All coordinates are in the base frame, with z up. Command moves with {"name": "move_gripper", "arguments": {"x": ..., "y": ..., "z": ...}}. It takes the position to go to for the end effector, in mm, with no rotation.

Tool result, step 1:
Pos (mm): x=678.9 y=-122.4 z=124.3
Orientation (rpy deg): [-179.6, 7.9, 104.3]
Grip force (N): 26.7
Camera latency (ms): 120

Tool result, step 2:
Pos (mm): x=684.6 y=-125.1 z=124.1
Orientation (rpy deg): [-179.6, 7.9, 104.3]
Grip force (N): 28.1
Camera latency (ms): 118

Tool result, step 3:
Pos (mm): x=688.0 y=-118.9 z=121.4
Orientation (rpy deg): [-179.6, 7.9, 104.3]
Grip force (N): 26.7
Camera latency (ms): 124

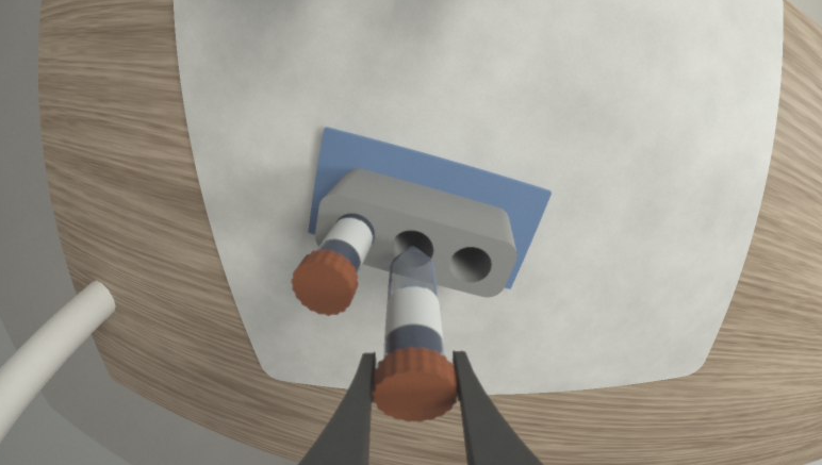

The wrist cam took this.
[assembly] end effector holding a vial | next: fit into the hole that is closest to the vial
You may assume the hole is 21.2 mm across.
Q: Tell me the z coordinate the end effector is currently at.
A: 121.4
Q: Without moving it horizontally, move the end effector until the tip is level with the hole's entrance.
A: {"name": "move_gripper", "arguments": {"x": 688.0, "y": -118.9, "z": 119.9}}
